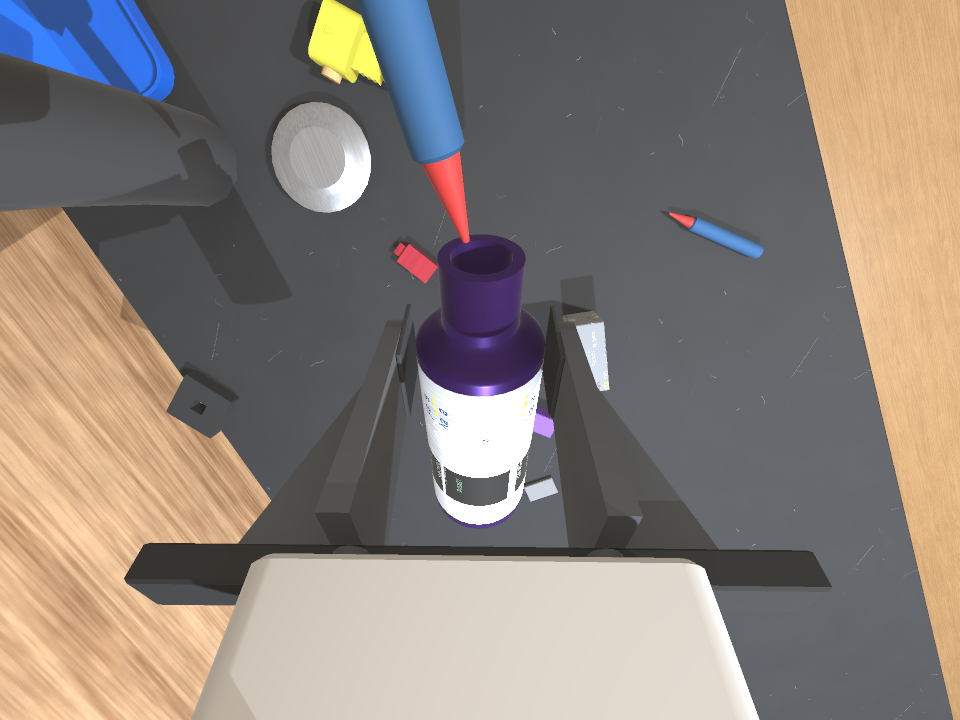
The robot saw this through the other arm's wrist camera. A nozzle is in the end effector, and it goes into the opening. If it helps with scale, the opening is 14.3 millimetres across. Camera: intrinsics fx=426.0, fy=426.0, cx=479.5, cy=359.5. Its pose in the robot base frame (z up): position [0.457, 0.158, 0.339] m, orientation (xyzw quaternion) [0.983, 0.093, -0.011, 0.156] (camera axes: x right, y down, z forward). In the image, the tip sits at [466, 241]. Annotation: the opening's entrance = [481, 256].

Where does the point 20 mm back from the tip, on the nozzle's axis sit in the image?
[435, 141]

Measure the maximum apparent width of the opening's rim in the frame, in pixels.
63

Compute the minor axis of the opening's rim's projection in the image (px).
34

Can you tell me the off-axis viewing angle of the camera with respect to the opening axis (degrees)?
58

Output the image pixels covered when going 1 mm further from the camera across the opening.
2.4

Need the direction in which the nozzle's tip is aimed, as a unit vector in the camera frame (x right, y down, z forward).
[0.26, 0.72, 0.64]

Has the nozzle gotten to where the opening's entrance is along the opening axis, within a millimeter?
No

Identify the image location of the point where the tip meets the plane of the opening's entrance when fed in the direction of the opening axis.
[466, 264]

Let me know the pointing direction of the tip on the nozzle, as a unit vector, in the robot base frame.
[0.39, -0.83, -0.40]

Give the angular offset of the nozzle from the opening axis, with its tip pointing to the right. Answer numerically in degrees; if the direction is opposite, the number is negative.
15

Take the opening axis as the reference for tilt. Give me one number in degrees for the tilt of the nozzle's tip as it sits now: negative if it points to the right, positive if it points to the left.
-15°

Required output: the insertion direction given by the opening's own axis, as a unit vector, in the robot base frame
[0.13, -0.88, -0.46]

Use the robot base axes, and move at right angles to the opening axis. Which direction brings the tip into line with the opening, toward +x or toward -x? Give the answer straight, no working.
+x

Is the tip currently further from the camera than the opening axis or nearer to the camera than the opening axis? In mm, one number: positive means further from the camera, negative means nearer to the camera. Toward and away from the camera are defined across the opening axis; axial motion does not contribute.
-3.3

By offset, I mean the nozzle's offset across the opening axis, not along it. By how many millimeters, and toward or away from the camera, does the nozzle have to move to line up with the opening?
3.3 mm away from the camera.

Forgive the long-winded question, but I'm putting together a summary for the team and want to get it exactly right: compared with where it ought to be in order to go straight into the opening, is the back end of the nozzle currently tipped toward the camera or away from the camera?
Away

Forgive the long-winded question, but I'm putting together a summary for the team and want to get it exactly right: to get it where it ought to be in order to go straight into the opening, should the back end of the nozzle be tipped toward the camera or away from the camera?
Toward
